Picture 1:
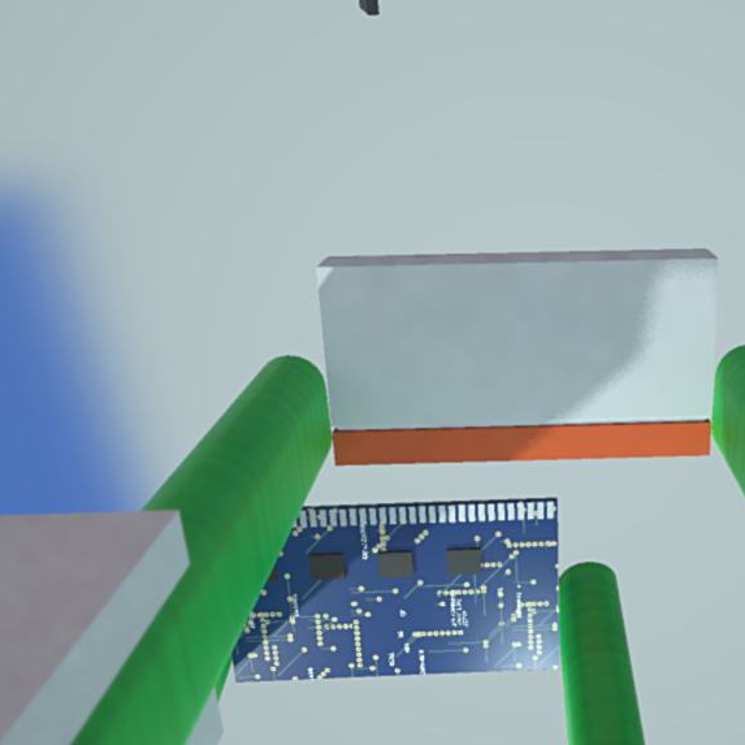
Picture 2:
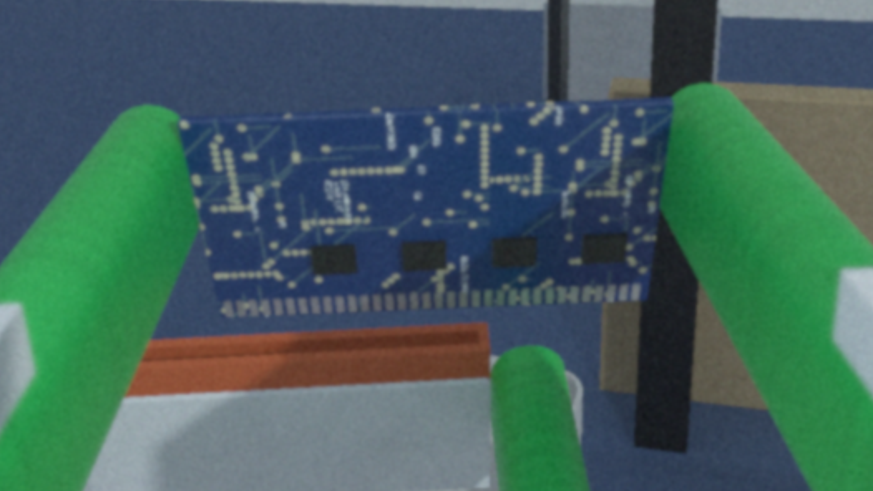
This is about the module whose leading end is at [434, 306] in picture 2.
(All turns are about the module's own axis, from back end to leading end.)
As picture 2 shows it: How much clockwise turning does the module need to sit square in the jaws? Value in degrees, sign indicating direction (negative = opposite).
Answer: 0.0
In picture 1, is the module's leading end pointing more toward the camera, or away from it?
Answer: toward
